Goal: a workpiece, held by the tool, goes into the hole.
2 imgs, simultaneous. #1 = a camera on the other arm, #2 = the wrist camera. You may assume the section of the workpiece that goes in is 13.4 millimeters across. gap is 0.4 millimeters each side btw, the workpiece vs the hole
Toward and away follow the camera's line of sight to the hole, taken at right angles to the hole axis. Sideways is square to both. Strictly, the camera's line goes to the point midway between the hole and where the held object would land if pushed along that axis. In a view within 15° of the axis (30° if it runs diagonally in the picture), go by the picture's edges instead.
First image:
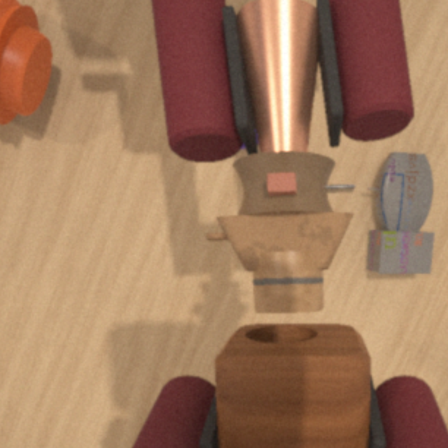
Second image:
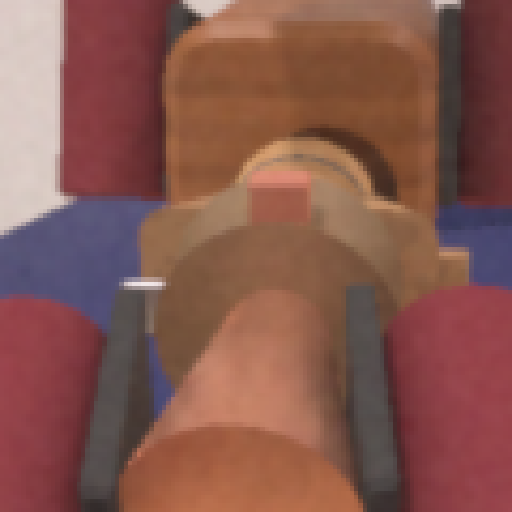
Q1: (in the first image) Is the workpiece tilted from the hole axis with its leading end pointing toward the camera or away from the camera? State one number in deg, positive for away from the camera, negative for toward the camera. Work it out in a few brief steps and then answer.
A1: If it were straight, the workpiece would be seen about 79° from end-on
It's seen about 87° from end-on
Its rear end leans 87 - 79 = 8° away from the camera, so its leading end points toward the camera
So: -8
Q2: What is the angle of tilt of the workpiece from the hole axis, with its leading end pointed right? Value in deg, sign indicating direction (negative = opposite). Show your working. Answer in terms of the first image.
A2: Leading end at [289, 311]
50 mm back along its center line: [280, 35]
If it were straight, that would be at [285, 16]
The difference has a component of 5.9 px left
At about 5.77 px/mm, that's 5.9 / 5.77 = 1.0 mm
Its rear end leans asin(1.0 / 50) = 1° that way, so its leading end points right
So: 1
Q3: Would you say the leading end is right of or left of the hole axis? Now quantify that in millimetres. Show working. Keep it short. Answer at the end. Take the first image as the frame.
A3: Leading end at [289, 311], hole at [281, 333]
Gap along the axis ≈ 4.6 mm
Pushed straight in, it lands at [289, 334]
Its miss has a component of 8.0 px right
Scale that way ≈ 5.15 px/mm
Offset = 8.0 / 5.15 = 1.6 mm
So: 1.6 mm right
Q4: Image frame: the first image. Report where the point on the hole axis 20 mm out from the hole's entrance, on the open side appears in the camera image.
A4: [279, 228]
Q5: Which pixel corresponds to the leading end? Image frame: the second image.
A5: [304, 201]
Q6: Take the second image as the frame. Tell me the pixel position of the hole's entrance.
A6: [325, 197]
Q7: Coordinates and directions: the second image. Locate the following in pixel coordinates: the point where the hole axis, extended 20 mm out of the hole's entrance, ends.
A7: [303, 256]
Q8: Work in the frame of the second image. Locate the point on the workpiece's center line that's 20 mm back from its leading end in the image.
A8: [285, 295]
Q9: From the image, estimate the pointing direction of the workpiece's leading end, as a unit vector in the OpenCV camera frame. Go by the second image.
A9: [0.09, -0.35, 0.93]
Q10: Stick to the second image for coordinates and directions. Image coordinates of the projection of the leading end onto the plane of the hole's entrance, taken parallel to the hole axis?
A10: [309, 189]
